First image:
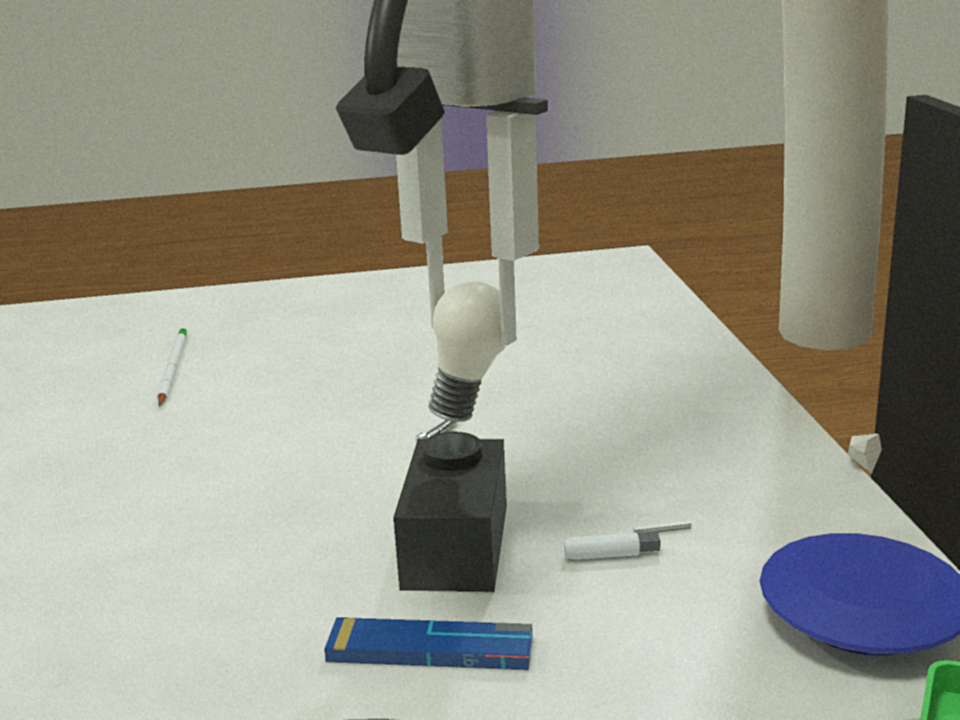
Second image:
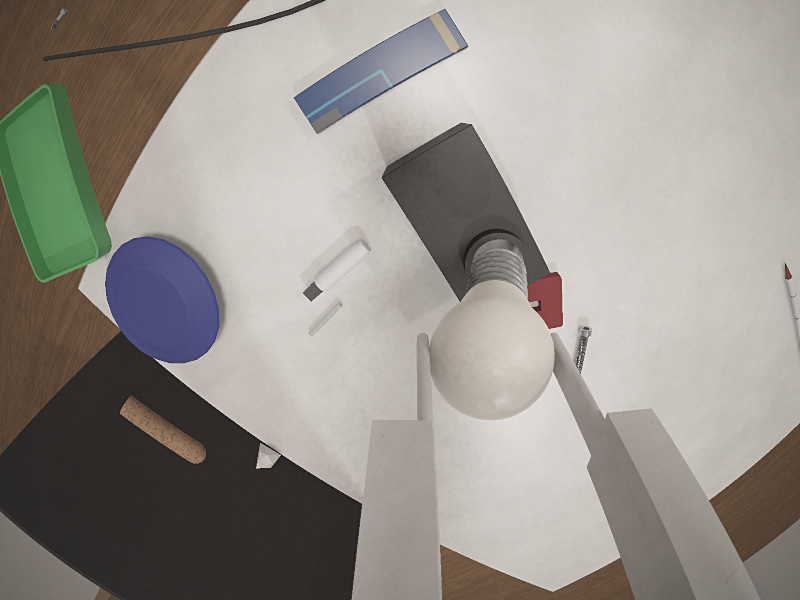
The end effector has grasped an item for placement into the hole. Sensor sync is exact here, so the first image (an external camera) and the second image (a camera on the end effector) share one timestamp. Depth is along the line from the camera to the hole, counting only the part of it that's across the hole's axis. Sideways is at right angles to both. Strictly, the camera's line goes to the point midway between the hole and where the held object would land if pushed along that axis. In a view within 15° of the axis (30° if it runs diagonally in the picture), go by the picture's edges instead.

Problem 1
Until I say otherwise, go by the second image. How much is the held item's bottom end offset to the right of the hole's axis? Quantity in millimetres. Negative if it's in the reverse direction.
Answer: -1.3

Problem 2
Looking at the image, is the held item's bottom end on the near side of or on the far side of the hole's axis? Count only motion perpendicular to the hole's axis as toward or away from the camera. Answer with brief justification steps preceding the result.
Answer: The second image: leading end at x=498, y=271, hole at x=497, y=264
The first image: leading end at x=449, y=412, hole at x=451, y=444
Let g be the gap along the axis, d the offset away from the second image's camera, and s the offset to the right in the second image
s ≈ -1.3 mm
In the second image it looks 2.7 mm out along the axis: 0.4 g + 0.92 d + 0.01 s = 2.7
In the first image it looks 17.7 mm out along the axis: 0.89 g + 0.45 d + 0.07 s = 17.7
Solving: g = 23.7 mm, d = -7.4 mm
Answer: Near side

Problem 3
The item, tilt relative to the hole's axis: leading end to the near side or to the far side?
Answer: Near side

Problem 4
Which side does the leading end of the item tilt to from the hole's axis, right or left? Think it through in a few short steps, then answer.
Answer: Leading end at x=498, y=271
50 mm back along its center line: x=492, y=349
If it were straight, that would be at x=525, y=326
The difference has a component of 40.7 px left
At about 2.89 px/mm, that's 40.7 / 2.89 = 14.1 mm
Its tail end leans asin(14.1 / 50) = 16° that way, so its leading end points right
Answer: Right
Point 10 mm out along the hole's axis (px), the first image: x=450, y=428
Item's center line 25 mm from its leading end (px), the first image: x=460, y=371
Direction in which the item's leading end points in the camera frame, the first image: [-0.24, 0.91, 0.34]
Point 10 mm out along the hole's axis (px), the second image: x=501, y=272
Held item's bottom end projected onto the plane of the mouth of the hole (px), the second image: x=489, y=254
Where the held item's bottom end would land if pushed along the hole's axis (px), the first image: x=452, y=450
